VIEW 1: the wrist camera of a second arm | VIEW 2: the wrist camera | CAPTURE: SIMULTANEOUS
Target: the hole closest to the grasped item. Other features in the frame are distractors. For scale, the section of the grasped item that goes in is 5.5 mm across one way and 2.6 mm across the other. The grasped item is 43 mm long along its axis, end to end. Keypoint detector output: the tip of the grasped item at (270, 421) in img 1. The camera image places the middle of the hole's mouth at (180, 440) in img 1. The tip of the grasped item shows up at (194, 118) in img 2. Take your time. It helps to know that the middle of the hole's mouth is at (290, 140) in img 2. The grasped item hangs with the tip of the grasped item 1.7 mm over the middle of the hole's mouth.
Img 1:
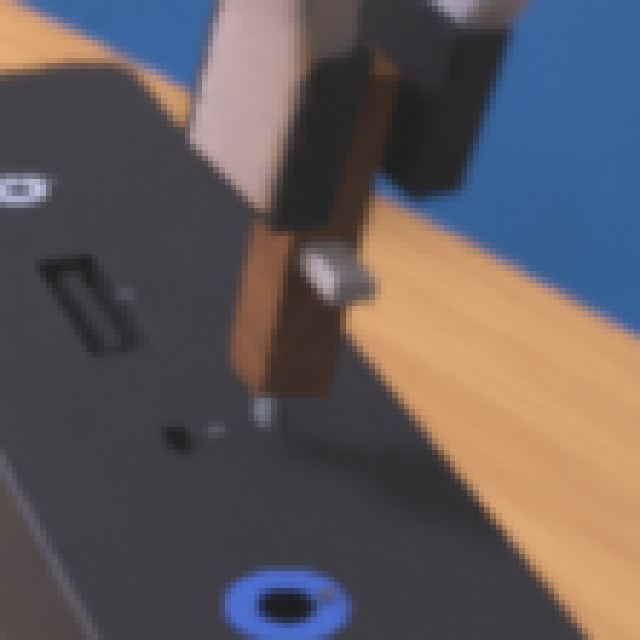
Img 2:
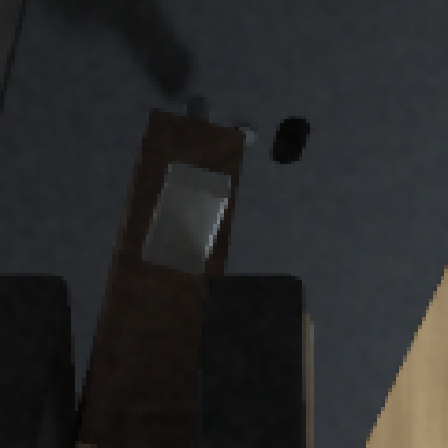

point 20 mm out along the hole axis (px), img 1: (181, 279)
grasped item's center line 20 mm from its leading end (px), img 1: (303, 258)
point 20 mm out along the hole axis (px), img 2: (306, 300)
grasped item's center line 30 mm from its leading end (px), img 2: (147, 362)
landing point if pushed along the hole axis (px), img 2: (194, 105)
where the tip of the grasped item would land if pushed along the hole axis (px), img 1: (269, 435)
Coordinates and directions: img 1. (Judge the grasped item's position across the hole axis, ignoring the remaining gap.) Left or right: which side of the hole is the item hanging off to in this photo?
right
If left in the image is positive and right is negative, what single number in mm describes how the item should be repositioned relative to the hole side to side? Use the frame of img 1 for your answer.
+10 mm
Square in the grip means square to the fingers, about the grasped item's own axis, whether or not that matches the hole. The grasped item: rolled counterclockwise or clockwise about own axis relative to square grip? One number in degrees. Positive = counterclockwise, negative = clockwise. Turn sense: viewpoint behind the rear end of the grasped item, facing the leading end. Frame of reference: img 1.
-16
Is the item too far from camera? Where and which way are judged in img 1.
Yes
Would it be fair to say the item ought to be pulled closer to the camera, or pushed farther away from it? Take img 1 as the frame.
pulled
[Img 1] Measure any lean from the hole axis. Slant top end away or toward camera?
toward
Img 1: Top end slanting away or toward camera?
away
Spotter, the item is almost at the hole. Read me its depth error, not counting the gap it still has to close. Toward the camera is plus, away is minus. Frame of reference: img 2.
+5 mm
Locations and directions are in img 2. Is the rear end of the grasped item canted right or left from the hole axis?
left
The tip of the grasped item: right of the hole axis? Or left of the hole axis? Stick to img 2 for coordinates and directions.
left
